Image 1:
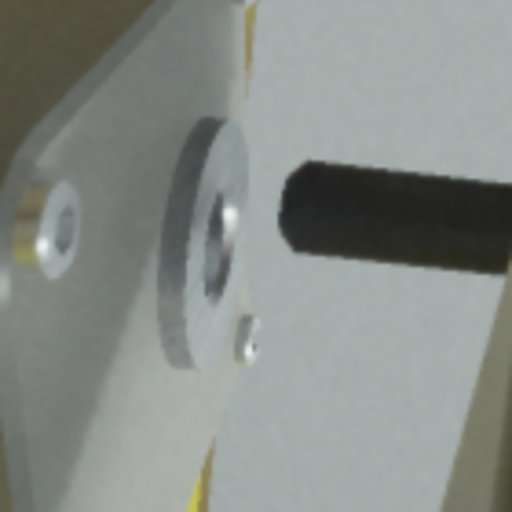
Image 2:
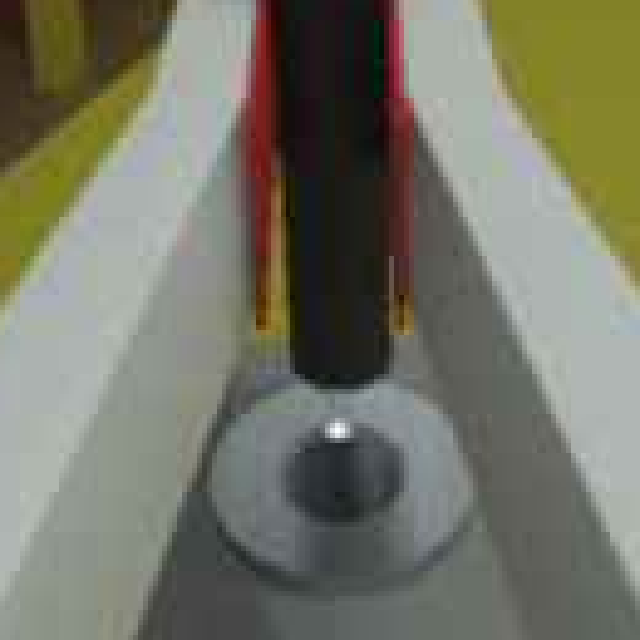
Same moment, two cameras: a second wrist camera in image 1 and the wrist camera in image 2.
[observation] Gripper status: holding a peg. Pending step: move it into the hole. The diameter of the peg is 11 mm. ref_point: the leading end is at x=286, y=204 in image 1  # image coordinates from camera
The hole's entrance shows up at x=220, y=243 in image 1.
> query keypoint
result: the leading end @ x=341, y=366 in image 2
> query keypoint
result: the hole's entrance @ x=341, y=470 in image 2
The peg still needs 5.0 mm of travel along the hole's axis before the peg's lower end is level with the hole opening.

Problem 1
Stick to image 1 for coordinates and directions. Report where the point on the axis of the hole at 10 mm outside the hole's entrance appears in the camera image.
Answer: x=316, y=250

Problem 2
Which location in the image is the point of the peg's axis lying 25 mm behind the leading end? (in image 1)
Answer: x=501, y=229

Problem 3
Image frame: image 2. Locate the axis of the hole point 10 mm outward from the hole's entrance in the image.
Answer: x=337, y=393

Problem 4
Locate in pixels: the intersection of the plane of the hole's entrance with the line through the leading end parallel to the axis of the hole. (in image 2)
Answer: x=343, y=403

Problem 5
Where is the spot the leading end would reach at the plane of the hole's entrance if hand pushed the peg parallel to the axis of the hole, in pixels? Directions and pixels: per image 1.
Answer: x=242, y=201

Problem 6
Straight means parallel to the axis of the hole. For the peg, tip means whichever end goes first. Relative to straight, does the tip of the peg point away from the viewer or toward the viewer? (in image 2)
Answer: away

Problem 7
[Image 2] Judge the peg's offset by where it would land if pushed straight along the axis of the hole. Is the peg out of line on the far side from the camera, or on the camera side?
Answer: On the far side from the camera, 9.6 mm.
